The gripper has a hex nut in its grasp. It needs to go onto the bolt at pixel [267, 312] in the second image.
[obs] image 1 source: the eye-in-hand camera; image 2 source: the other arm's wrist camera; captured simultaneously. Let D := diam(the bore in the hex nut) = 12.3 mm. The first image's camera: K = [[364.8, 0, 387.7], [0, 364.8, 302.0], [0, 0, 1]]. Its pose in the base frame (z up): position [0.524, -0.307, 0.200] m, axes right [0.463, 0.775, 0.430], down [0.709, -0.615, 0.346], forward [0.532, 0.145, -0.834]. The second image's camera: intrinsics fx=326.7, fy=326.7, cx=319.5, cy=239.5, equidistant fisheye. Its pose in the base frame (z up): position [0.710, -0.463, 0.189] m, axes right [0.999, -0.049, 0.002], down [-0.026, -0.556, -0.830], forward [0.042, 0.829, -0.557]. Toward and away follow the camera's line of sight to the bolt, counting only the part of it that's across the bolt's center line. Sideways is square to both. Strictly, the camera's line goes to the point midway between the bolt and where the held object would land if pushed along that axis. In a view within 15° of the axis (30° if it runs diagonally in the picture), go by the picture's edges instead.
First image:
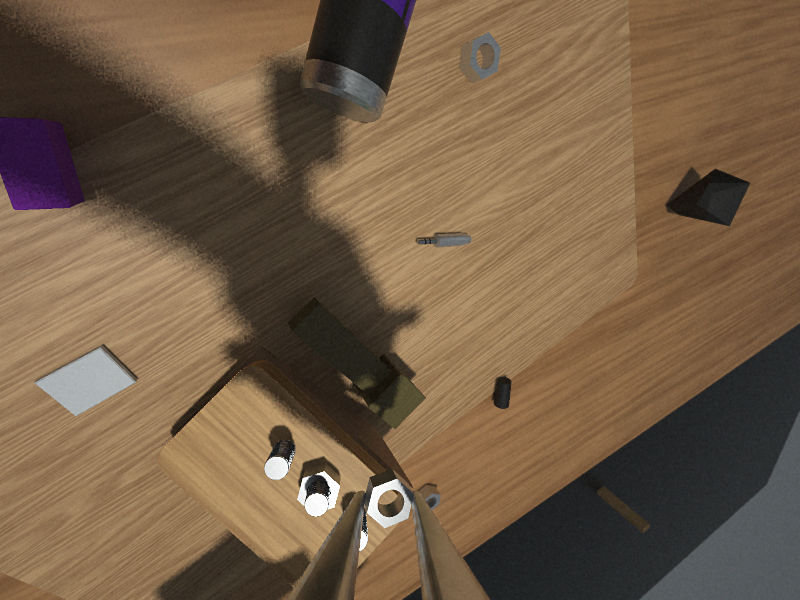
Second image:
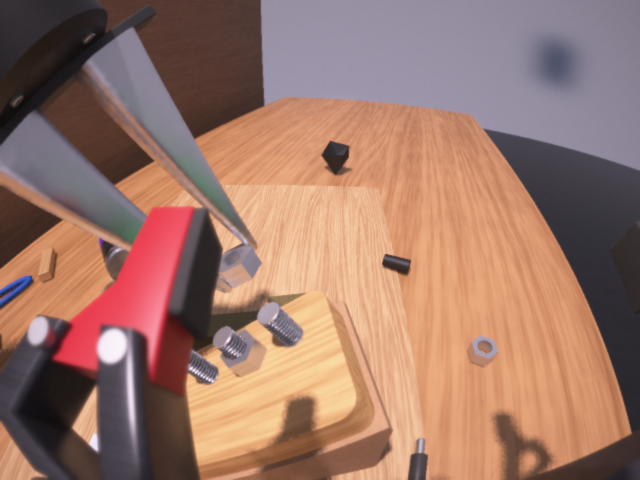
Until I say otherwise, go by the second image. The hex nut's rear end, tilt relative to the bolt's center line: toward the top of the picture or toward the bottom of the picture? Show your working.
Leading end at (243, 272)
10 mm back along its center line: (232, 257)
If it were straight, that would be at (231, 259)
The difference has a component of 2.4 px toward the top of the picture
At about 2.05 px/mm, that's 2.4 / 2.05 = 1.2 mm
Its rear end leans asin(1.2 / 10) = 7° that way, so its leading end points toward the bottom of the picture
=> Up

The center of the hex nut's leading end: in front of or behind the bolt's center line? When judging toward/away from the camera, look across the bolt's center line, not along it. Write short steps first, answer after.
The second image: leading end at (243, 272), bolt at (267, 312)
The first image: leading end at (386, 491), bolt at (355, 540)
Let g be the gap along the axis, d the offset away from the second image's camera, and s the offset downward in the second image
s ≈ -5.4 mm
In the second image it looks 22.5 mm out along the axis: 0.79 g + 0.62 d + 0.01 s = 22.5
In the first image it looks -18.6 mm out along the axis: 0.55 g - 0.79 d - 0.27 s = -18.6
Solving: g = 5.6 mm, d = 29.3 mm
=> Behind
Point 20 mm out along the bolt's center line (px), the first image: (356, 571)
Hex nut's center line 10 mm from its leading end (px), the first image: (390, 503)
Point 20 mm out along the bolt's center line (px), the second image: (239, 285)
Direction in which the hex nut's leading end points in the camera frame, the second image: [0.41, 0.76, 0.51]
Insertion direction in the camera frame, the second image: [0.48, 0.67, 0.57]
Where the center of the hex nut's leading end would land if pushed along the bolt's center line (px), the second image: (250, 279)
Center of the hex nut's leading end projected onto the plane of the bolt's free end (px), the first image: (385, 485)

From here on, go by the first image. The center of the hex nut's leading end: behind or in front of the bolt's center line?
In front

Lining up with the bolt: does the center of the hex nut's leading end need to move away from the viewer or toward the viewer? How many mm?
24.9 mm away

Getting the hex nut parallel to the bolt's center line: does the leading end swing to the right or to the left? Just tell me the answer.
Right
